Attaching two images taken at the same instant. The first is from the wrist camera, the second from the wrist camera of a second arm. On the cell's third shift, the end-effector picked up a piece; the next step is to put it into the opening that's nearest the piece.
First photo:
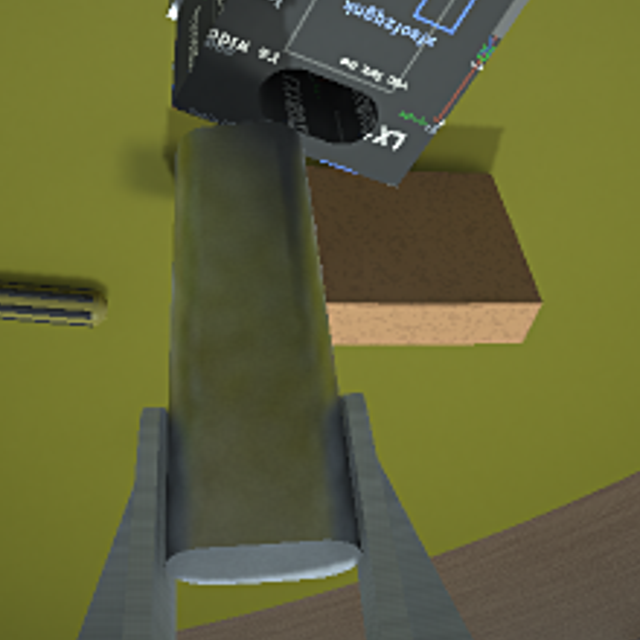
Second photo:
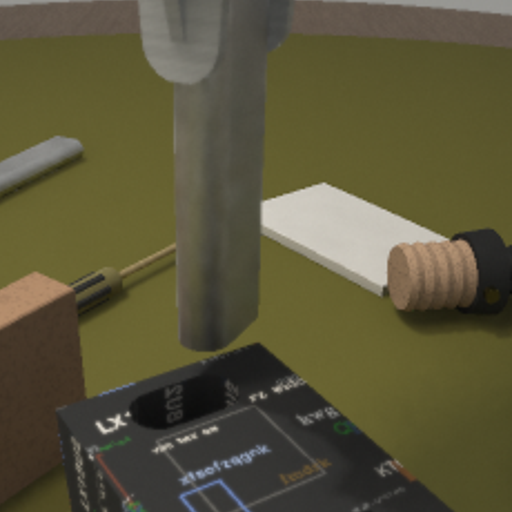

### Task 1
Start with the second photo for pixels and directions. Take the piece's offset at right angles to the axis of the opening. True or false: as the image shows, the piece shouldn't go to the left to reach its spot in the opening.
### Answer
False
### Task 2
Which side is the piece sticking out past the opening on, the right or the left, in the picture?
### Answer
right
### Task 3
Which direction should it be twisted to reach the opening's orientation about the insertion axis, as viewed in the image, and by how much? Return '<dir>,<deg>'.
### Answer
clockwise,29
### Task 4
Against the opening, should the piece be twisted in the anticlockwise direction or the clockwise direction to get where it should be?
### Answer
clockwise
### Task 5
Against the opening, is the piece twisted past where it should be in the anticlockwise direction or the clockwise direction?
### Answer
anticlockwise
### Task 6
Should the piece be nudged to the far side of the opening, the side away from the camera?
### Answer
No
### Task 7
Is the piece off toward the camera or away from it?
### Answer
away
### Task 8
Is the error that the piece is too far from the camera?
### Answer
Yes
